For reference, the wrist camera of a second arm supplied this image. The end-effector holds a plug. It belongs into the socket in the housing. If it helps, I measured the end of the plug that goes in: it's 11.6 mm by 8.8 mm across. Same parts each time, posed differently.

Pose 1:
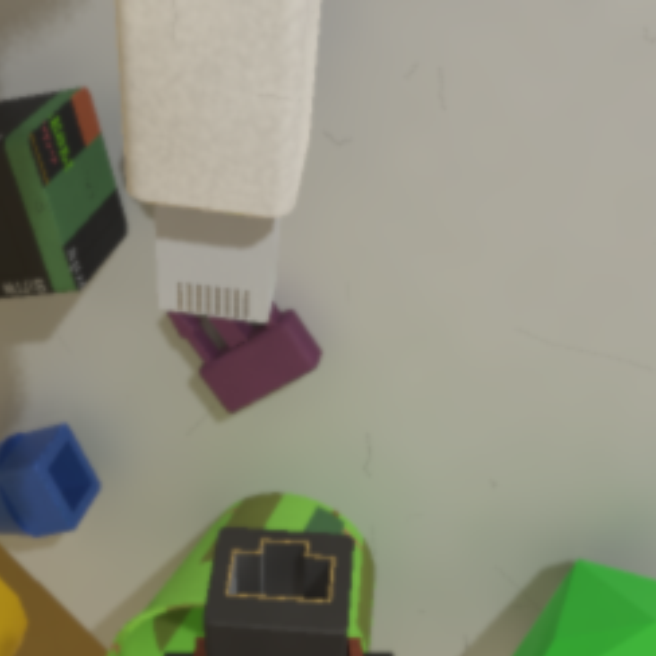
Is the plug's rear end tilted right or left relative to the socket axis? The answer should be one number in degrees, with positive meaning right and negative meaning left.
+3
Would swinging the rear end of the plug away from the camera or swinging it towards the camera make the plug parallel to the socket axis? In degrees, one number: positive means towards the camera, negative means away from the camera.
-6
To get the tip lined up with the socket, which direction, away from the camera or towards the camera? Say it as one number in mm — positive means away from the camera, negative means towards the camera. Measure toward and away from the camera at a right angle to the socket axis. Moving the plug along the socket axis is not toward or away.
-13
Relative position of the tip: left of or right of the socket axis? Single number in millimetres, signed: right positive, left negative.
-7
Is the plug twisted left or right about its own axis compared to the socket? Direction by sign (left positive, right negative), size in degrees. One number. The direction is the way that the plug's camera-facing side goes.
+2
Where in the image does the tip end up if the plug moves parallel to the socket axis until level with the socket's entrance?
(226, 503)

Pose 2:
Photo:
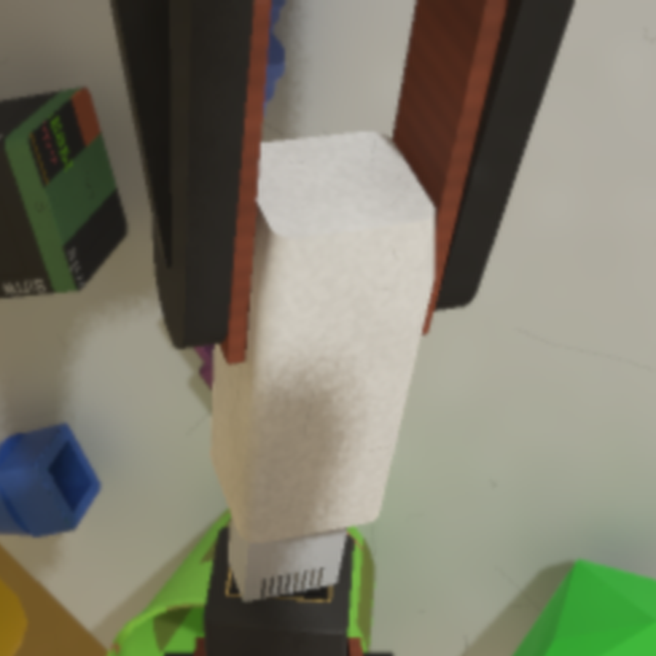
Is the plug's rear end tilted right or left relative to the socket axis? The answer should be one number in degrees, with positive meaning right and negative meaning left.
+4
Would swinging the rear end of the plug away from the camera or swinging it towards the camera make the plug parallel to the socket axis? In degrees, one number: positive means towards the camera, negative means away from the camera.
-5
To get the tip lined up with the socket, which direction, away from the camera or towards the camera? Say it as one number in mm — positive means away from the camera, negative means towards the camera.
0
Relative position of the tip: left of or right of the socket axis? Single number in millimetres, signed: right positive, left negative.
0
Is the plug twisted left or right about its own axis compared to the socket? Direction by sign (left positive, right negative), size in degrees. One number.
-23
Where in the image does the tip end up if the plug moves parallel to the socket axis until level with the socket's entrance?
(281, 576)

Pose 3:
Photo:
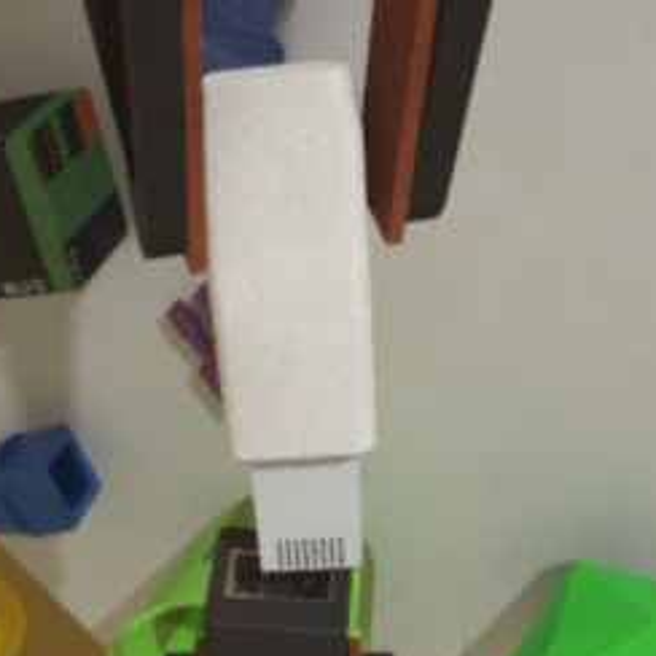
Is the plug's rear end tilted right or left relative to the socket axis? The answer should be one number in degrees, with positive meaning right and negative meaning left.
-6
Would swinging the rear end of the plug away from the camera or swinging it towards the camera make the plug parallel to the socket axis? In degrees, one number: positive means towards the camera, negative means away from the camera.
+19
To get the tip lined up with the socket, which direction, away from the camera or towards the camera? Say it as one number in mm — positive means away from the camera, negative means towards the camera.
0
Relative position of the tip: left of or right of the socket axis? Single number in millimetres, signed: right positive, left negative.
+4
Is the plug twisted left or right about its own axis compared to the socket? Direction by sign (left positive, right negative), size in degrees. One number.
-2
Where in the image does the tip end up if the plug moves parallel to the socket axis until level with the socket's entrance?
(312, 577)

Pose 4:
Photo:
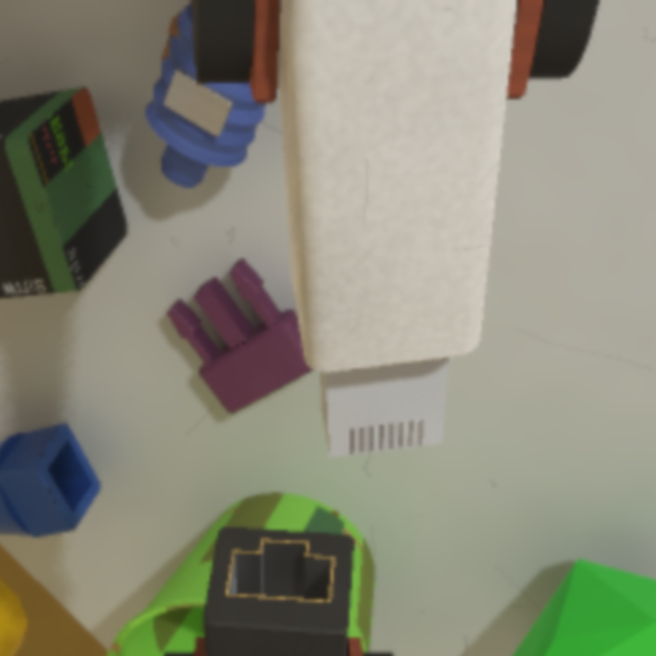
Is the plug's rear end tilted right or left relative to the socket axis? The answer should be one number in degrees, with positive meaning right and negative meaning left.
-4
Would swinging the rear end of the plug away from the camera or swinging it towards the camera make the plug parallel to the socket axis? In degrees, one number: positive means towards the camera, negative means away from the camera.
-7
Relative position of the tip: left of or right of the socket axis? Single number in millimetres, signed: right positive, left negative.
+10
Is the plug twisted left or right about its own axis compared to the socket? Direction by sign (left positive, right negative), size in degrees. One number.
-11
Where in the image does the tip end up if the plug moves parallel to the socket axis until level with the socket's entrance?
(366, 577)

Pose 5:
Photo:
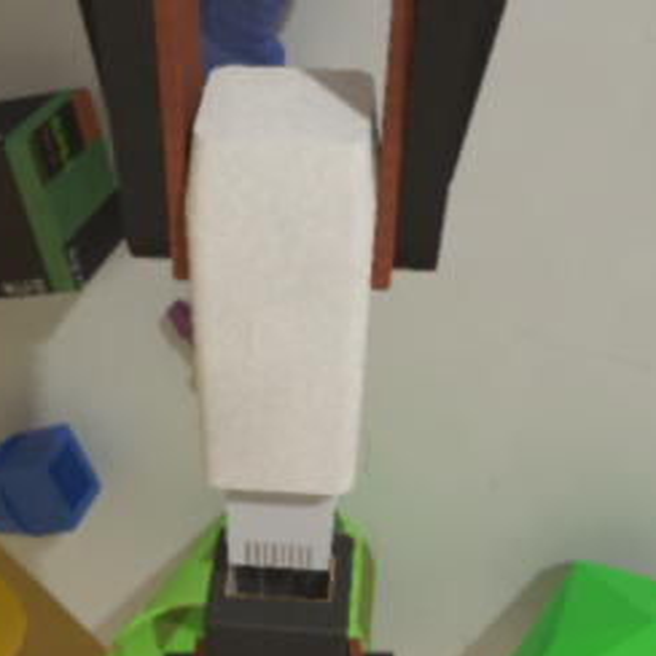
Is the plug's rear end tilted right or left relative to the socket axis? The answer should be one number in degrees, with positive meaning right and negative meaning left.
0
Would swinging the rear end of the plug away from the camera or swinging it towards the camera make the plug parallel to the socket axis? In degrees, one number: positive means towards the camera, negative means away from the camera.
0
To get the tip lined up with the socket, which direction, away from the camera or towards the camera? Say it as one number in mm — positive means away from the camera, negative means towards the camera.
0
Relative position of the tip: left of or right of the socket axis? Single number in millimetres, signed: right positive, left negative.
0
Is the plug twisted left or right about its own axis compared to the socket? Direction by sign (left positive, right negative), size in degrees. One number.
0
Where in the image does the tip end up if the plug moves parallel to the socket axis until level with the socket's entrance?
(280, 576)

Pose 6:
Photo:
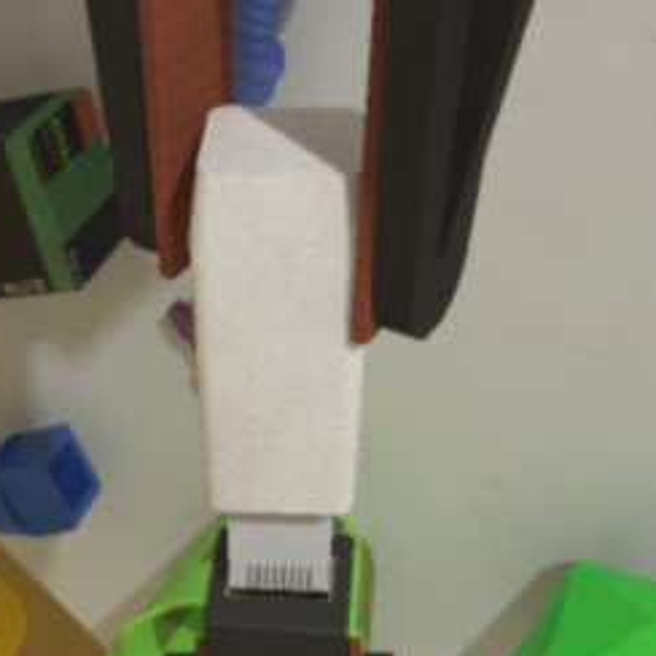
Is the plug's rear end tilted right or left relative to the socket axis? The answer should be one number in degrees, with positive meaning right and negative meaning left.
0
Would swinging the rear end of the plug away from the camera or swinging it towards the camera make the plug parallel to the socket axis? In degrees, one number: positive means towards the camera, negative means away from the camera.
+2
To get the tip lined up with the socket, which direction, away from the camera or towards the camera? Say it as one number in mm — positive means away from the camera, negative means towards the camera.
0
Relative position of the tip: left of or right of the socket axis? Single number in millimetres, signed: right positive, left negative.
0
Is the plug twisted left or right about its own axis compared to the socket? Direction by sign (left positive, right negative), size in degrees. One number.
-2
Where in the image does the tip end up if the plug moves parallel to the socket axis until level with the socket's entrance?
(280, 576)

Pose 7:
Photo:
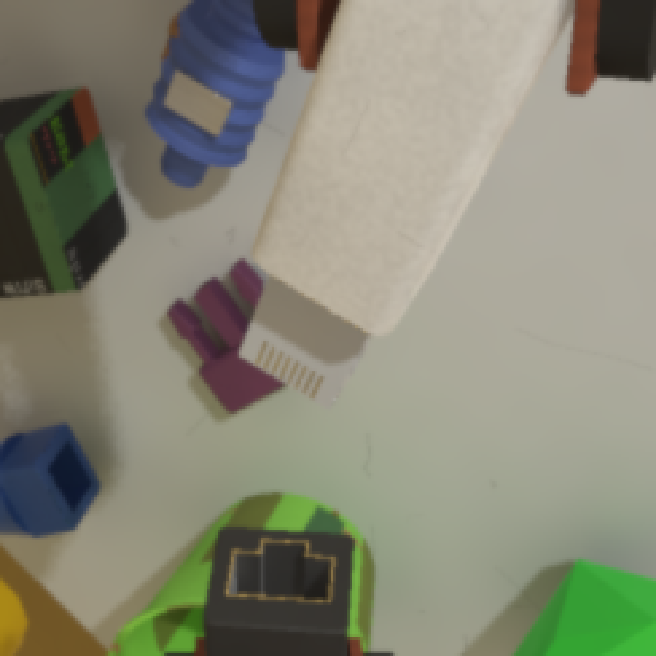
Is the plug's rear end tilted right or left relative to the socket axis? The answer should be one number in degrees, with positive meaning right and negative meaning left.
+17
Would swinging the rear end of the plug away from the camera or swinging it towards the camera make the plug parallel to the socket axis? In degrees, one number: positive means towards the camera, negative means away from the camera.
-10
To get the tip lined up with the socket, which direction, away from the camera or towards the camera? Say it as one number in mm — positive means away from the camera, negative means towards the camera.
-11
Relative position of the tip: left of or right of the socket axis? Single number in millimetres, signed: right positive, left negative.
+1
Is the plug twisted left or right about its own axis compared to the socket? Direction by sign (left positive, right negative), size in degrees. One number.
+19
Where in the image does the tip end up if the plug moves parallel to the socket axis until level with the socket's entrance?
(292, 511)

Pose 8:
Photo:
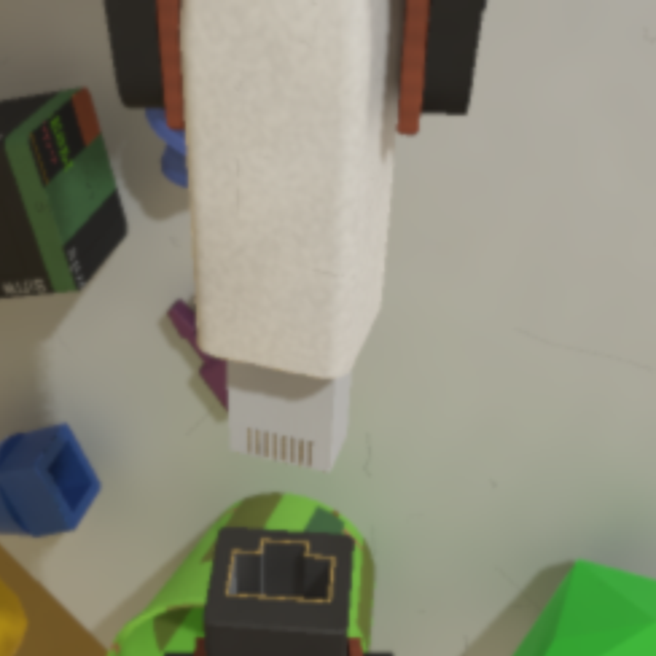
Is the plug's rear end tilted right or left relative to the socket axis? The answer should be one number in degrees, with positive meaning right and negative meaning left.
0
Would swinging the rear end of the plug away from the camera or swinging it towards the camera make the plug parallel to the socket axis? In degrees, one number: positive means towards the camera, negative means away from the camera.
0
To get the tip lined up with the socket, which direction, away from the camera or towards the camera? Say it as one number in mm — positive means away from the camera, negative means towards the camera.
-5
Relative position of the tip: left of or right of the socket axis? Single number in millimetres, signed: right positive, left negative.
+1
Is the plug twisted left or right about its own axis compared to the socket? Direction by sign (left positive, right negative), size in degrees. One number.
+13
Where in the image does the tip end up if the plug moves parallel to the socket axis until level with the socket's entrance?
(286, 545)
